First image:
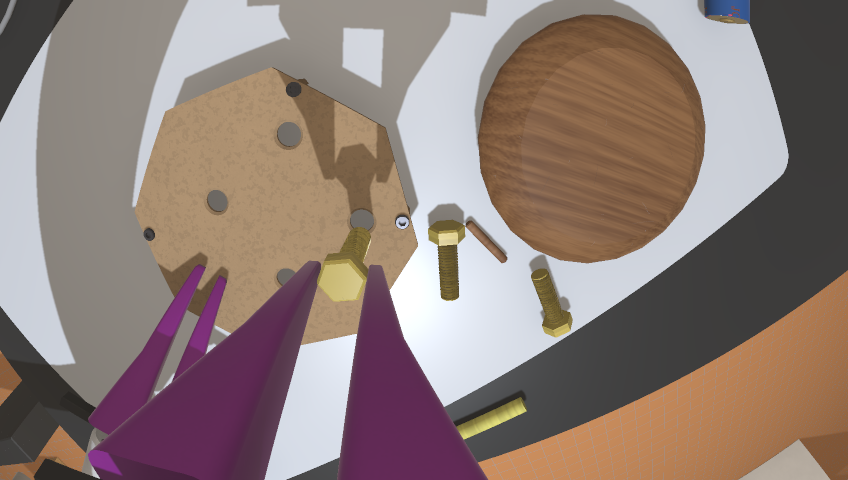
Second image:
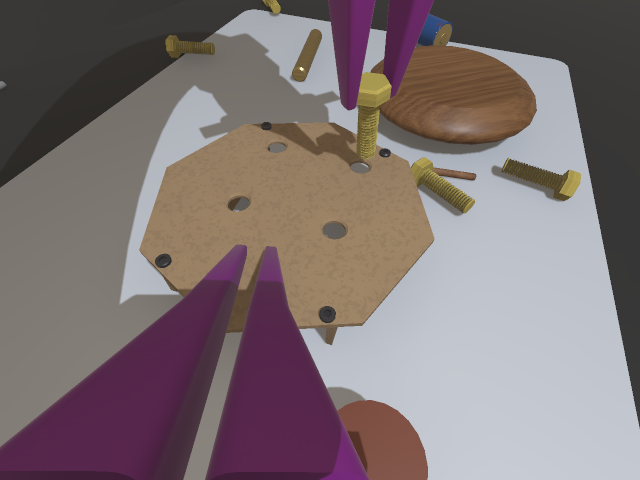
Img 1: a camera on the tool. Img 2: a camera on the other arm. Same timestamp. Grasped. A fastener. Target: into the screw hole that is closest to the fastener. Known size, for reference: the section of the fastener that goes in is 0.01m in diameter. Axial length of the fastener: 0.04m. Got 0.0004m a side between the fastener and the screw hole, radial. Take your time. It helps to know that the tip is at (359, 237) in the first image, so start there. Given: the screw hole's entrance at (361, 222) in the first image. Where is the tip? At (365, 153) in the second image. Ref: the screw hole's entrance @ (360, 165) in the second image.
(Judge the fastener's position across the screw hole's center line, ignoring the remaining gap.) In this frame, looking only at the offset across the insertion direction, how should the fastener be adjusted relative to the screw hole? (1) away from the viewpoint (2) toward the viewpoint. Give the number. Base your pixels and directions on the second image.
1
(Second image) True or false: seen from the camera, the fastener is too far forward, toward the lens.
True
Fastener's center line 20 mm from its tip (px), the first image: (351, 257)
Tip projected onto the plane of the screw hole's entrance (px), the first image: (362, 228)
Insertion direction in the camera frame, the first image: [-0.05, -0.39, 0.92]
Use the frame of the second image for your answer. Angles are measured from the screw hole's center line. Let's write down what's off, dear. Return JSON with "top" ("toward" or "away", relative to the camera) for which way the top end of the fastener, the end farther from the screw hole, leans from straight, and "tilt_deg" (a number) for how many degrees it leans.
{"top": "toward", "tilt_deg": 3}
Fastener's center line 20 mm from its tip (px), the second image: (368, 120)
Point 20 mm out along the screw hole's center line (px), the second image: (364, 134)
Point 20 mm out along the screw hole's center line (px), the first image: (357, 239)
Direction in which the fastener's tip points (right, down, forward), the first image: [0.02, -0.38, 0.92]
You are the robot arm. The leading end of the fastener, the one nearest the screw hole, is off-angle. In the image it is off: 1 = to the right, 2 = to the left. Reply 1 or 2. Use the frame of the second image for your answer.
1
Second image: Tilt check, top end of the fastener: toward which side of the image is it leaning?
Left
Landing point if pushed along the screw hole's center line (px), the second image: (363, 168)
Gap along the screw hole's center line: 10 mm
